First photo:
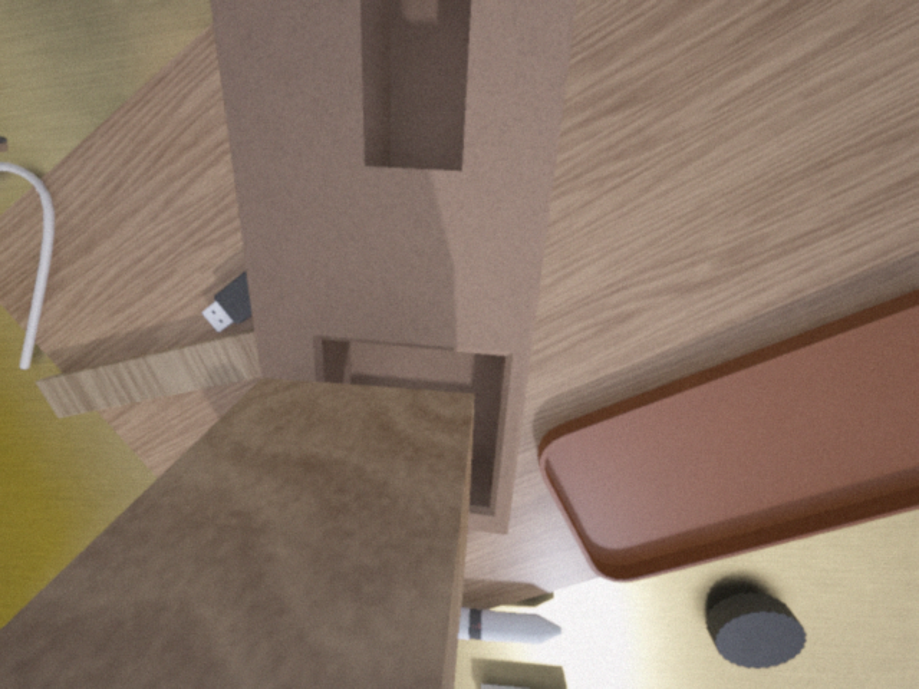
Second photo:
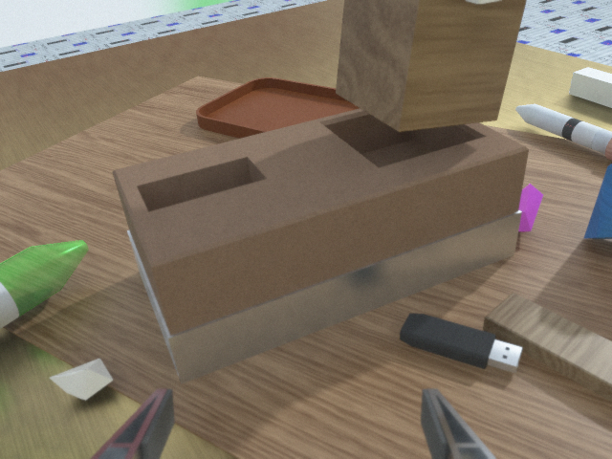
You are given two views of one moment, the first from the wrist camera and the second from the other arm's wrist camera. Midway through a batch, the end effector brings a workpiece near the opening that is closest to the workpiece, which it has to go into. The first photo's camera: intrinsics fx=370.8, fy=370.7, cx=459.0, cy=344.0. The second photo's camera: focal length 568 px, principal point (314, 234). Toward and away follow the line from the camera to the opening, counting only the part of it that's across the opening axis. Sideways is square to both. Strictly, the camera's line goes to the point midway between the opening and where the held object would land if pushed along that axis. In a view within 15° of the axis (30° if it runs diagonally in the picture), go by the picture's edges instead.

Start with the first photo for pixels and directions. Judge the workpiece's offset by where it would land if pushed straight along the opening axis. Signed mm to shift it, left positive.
-5.5 mm

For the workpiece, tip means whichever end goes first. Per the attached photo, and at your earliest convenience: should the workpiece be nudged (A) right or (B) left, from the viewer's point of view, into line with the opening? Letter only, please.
A

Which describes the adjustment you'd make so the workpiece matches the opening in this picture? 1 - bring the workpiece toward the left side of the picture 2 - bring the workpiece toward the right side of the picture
2

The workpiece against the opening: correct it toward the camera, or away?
toward the camera

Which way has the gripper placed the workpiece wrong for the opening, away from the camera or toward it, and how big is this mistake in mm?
Away from the camera, 5.9 mm.

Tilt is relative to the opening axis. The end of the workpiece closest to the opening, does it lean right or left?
It leans left.

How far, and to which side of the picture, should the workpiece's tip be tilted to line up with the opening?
4° to the right

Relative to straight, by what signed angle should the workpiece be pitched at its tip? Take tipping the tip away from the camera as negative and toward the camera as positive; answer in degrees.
-8°

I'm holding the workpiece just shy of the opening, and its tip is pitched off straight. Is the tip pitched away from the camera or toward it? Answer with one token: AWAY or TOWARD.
TOWARD
